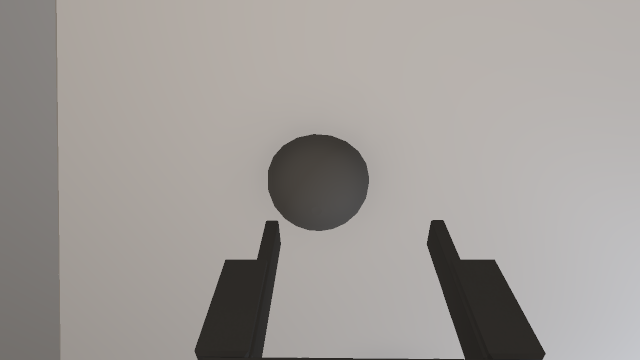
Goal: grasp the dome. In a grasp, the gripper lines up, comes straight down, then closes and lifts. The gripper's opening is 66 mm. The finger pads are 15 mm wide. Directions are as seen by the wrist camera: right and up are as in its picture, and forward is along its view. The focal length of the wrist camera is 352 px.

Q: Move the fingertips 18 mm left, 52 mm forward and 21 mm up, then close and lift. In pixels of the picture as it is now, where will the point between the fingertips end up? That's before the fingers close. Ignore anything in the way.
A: (314, 184)

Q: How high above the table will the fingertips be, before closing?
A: 21 mm

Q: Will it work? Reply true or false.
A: false
